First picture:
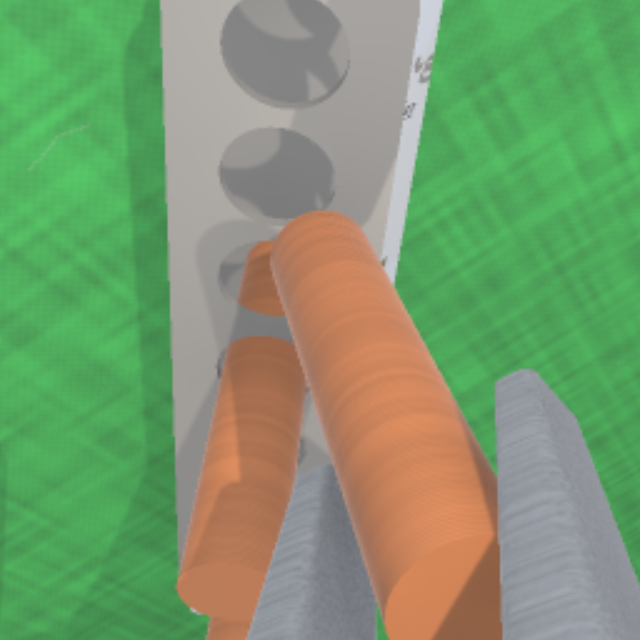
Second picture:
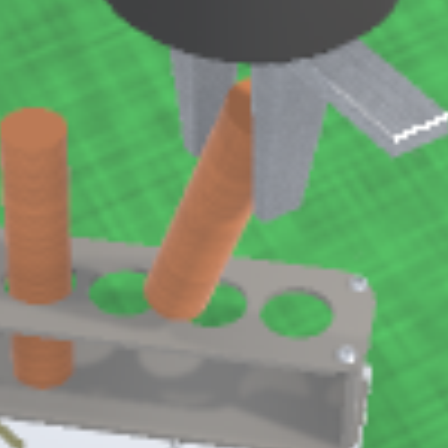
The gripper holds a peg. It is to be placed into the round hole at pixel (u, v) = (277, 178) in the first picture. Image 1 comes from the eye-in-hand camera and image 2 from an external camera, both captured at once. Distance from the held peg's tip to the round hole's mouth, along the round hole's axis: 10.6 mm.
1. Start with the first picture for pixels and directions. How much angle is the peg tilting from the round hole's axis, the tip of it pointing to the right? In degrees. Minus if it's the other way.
-12

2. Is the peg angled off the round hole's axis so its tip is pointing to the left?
Yes

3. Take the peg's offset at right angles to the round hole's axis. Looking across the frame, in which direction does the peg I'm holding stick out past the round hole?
To the right.

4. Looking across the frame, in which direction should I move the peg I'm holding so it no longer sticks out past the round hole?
To the left.

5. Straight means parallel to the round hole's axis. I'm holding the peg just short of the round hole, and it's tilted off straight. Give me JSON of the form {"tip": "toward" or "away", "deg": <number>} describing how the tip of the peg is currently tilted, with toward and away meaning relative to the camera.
{"tip": "away", "deg": 17}

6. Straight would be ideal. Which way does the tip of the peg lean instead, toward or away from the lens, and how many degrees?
Away from the lens, 17°

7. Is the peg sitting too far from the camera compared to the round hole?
Yes

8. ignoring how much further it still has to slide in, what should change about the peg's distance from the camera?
make it closer

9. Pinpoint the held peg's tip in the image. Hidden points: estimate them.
(321, 258)

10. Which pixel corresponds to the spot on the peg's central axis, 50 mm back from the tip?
(382, 402)

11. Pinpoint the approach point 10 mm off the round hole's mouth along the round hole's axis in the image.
(271, 211)

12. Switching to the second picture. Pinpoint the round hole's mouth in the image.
(210, 301)

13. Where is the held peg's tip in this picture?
(176, 292)

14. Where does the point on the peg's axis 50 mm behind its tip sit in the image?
(220, 197)

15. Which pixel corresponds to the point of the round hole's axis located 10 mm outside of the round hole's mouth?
(211, 275)

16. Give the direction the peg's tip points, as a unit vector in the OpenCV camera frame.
[-0.28, 0.49, 0.82]

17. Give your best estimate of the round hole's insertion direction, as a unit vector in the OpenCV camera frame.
[-0.05, 0.72, 0.69]

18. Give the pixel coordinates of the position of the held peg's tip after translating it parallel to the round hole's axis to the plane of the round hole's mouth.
(175, 319)

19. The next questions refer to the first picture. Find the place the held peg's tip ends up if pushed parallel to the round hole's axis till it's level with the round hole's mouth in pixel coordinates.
(325, 223)
